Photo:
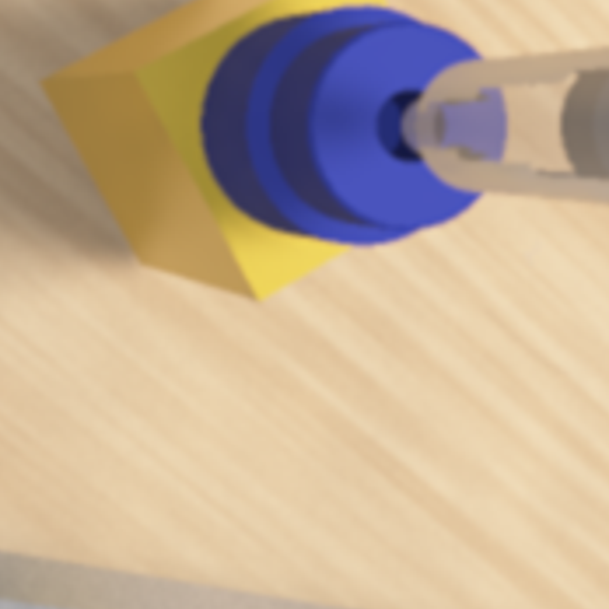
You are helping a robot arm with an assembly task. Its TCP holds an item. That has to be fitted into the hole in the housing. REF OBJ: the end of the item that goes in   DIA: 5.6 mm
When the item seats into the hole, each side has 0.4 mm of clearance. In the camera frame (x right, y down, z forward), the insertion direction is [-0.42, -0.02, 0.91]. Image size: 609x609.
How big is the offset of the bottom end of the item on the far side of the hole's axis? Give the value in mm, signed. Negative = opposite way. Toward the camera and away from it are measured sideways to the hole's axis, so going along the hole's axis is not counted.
-0.3

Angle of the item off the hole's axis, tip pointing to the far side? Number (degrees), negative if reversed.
4.3

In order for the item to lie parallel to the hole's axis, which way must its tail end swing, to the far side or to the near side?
Far side

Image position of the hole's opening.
[411, 126]

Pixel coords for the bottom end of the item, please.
[428, 126]

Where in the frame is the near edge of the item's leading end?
[402, 126]

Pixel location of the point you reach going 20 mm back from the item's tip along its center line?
[500, 126]

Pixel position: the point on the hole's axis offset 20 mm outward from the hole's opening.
[497, 126]

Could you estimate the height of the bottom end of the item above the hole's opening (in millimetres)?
5.4

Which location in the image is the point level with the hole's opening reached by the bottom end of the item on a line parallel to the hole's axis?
[407, 126]

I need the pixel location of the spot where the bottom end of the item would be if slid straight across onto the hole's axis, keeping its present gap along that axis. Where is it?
[432, 126]

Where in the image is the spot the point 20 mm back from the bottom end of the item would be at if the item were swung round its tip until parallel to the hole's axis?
[520, 127]
